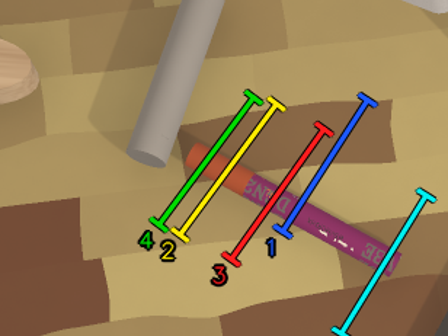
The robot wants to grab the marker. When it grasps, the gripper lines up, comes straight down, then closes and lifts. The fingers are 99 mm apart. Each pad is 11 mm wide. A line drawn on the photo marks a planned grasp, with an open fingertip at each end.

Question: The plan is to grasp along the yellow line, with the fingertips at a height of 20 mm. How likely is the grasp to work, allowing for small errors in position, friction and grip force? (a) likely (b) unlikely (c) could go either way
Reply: b
